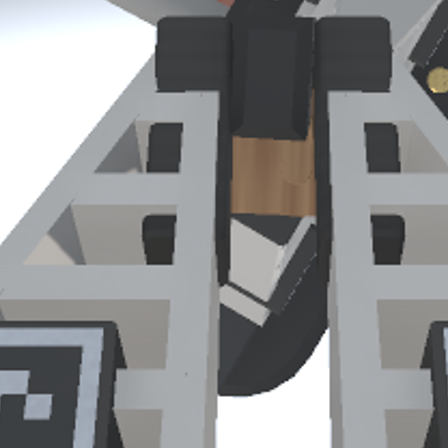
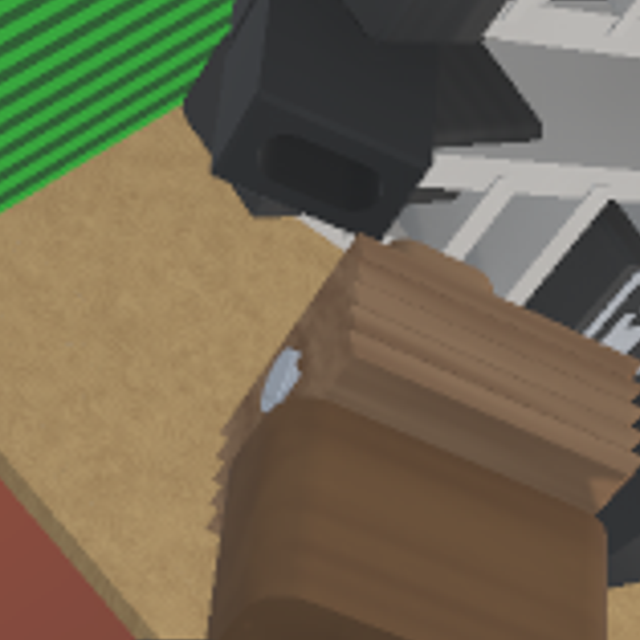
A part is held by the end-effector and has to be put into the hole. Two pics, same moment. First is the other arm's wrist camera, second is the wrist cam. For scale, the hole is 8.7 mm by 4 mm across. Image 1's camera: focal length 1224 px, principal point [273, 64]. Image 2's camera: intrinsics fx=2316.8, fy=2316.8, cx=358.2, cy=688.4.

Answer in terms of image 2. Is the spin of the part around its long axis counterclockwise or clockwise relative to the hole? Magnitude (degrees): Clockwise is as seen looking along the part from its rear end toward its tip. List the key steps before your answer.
Across its tip, its midline runs from [383, 249] to [486, 296]
Matched to the hole, that would run from [382, 250] to [486, 295]
So it's rolled about 1° clockwise
=> clockwise, 1 deg
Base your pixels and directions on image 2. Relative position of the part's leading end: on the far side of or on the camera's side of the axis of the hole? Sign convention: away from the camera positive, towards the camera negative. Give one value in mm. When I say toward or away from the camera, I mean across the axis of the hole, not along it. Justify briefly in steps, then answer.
Tip at [435, 272], hole at [320, 173]
Gap along the axis ≈ 1.8 mm
Pushed straight in, it lands at [435, 255]
Its miss has a component of 73.2 px away from the camera
Scale that way ≈ 11.93 px/mm
Offset = 73.2 / 11.93 = 6.1 mm
=> 6.1
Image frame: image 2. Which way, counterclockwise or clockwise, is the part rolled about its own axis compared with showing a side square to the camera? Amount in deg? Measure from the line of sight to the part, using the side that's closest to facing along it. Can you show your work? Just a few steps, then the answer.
Across its tip, its midline runs from [383, 249] to [486, 296]
Square to the camera, that would run from [376, 269] to [494, 276]
So it's rolled about 26° clockwise
=> clockwise, 26 deg
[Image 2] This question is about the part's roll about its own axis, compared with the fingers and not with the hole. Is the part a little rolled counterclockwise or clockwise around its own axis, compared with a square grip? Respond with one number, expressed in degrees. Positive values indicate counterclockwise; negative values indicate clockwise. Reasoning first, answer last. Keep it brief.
Across its tip, its midline runs from [383, 249] to [486, 296]
Square in the fingers, that would run from [376, 270] to [494, 275]
So it's rolled about 28° clockwise
=> -28
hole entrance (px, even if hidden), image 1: [280, 68]
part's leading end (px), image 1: [296, 150]
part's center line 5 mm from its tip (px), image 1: [297, 145]
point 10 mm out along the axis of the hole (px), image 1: [284, 65]
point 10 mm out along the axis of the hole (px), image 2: [310, 278]
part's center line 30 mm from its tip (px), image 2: [411, 617]
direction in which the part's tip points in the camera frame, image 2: [0.07, -0.78, 0.63]
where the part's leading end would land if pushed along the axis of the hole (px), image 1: [296, 152]
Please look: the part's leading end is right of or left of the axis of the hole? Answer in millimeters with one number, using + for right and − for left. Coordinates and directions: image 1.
1.8
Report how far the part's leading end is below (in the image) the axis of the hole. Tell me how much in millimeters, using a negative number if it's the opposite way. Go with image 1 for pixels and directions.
9.8
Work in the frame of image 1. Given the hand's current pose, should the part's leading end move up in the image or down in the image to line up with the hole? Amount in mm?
up, 9.8 mm
